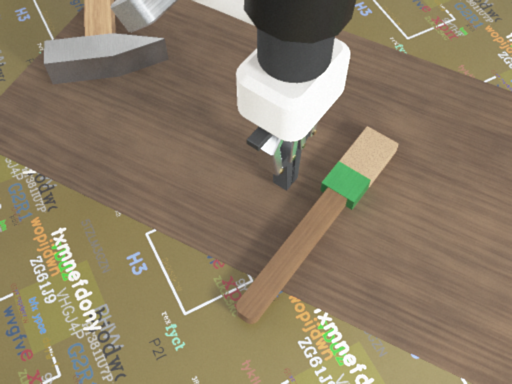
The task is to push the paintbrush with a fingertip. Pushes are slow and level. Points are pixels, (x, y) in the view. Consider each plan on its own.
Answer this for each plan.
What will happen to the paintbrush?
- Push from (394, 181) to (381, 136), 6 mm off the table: It slides, and turns counterclockwise by about 10° (seen from above).
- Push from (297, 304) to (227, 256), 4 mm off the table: It slides, and turns clockwise by about 25° (seen from above).
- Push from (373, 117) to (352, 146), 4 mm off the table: It slides along with almost no turn.
